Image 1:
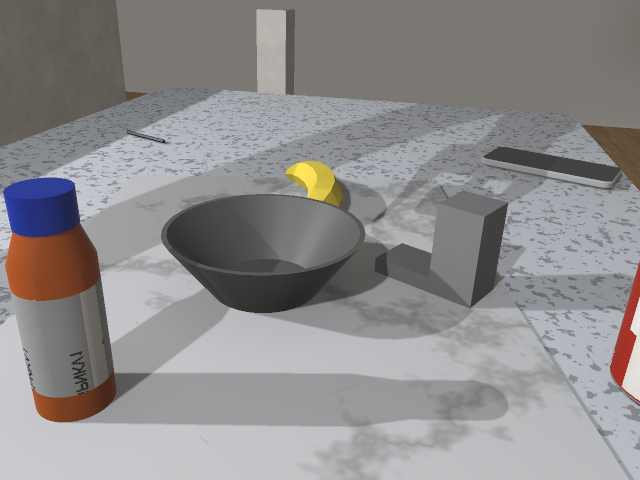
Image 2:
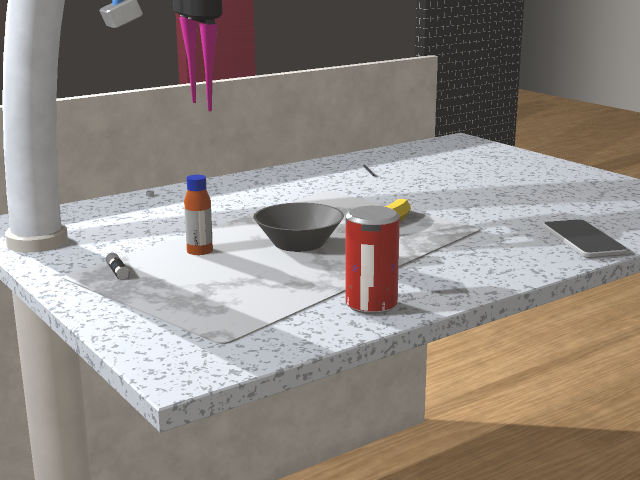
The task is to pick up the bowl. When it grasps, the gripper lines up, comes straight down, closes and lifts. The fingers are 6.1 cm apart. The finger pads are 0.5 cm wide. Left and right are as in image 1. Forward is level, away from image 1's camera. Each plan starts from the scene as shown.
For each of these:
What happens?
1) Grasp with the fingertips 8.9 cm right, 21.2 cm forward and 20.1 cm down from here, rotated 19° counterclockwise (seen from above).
A finger hits the bowl on the way in.
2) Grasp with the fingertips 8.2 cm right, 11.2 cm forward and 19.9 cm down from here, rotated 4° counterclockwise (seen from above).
It swings in the fingers, since they grip too far from its center of mass.
